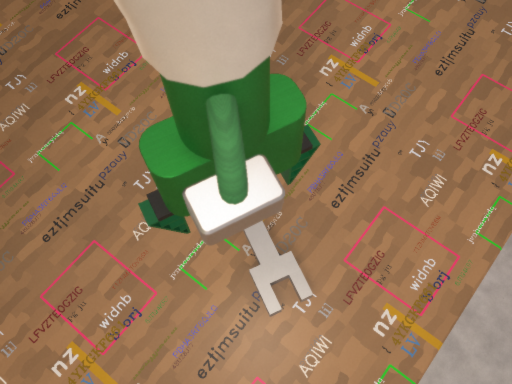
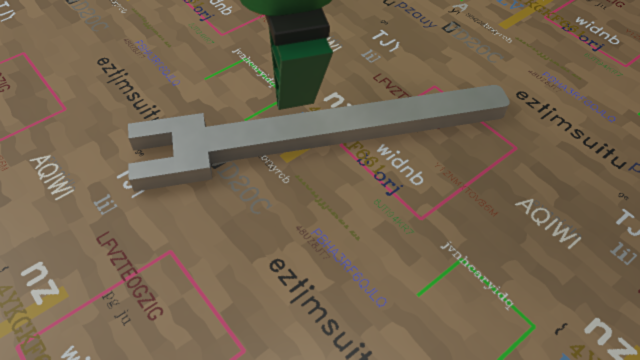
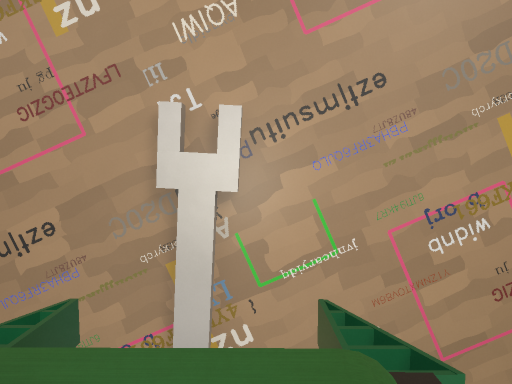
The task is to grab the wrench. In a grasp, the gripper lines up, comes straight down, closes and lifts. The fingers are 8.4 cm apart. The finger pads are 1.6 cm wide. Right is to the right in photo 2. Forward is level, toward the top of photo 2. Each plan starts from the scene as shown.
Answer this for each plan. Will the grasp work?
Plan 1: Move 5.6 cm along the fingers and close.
Yes.
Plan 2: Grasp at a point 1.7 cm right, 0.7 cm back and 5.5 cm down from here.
Yes.
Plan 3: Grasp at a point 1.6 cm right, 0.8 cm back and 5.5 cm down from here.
Yes.
